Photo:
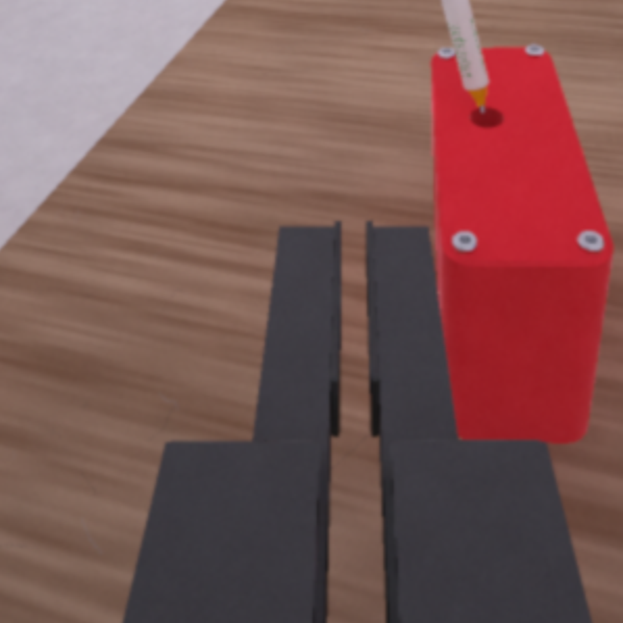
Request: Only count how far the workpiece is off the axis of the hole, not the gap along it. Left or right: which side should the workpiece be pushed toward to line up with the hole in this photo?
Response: right
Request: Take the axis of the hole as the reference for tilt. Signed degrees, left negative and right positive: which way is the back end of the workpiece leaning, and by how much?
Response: -14°
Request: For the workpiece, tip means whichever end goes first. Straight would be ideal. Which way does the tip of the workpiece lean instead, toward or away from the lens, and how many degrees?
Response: Toward the lens, 10°
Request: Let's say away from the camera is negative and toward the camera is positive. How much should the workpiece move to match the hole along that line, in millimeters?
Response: +2.1 mm
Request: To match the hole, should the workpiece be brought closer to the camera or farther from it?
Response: Closer
